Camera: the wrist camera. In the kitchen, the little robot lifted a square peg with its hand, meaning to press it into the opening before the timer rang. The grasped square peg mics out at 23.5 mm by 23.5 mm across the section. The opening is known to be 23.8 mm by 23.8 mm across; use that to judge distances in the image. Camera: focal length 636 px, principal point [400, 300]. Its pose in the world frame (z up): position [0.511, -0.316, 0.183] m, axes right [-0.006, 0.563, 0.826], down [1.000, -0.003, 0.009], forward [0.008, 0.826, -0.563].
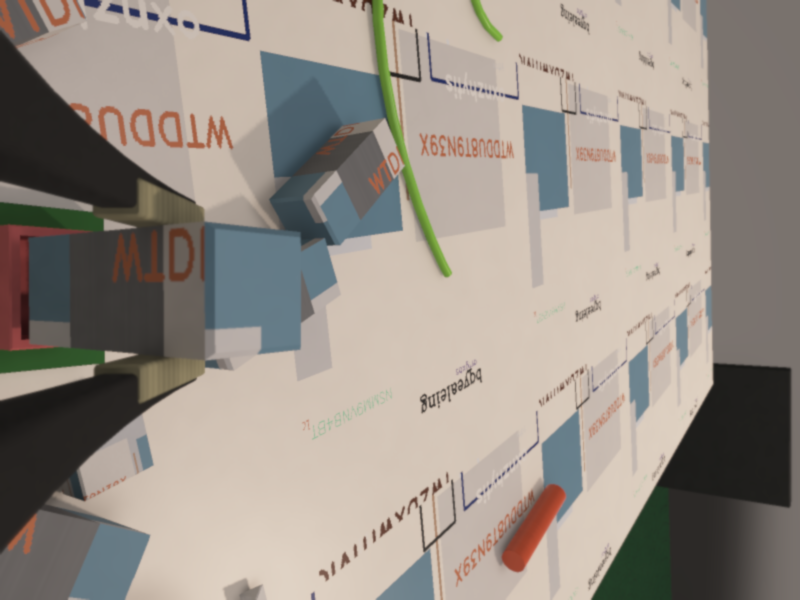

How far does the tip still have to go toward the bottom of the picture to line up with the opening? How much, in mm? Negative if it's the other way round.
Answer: -1

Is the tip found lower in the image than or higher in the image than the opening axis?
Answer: lower

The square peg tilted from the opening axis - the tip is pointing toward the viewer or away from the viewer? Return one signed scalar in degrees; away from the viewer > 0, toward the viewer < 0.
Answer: 0

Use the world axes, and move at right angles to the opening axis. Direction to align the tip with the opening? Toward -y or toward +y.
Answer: +y

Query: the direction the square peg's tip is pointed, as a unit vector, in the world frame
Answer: [0.00, 0.00, -1.00]

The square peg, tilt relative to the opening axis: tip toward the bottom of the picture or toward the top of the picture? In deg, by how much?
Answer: 0°

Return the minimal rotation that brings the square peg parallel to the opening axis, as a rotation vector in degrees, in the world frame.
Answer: [0, 0, 0]

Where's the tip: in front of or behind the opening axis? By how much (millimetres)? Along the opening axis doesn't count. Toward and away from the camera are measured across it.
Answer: in front, 1 mm

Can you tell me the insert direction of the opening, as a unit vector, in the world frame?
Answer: [0.00, 0.00, -1.00]

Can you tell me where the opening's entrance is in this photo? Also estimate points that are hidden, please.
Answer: [72, 287]

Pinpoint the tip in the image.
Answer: [78, 290]

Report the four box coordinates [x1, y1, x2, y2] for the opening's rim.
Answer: [20, 235, 118, 340]

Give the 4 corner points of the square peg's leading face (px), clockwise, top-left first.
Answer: [31, 243], [119, 248], [119, 332], [32, 338]

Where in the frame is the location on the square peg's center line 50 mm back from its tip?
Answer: [218, 291]

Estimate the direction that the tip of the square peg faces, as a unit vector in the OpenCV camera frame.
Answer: [-0.83, -0.01, 0.56]

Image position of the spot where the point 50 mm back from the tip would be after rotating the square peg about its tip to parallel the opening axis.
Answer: [218, 291]

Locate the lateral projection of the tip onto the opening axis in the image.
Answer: [81, 287]

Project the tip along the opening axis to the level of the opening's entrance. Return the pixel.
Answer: [69, 290]
